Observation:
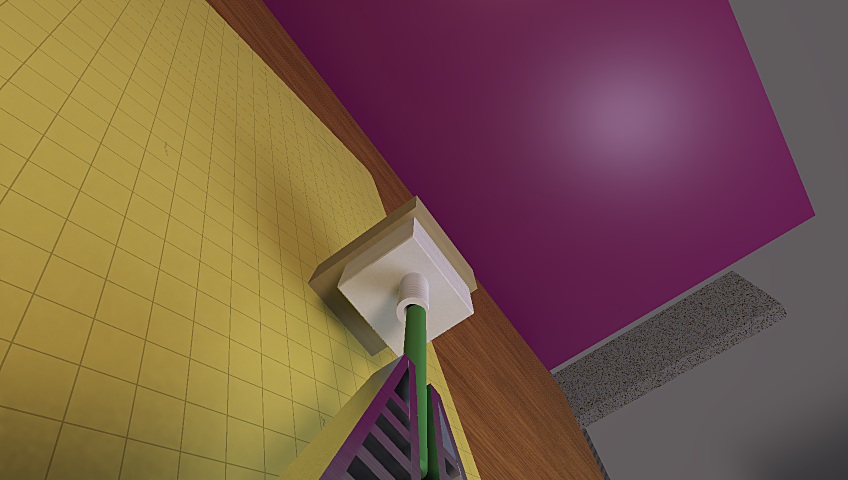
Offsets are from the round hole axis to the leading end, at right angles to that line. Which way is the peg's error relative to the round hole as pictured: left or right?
Right
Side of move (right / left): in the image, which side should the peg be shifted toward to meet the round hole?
Left
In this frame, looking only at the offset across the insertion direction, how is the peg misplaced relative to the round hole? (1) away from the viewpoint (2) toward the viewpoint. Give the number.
2
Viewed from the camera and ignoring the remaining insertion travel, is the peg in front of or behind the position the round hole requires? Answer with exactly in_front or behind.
in_front
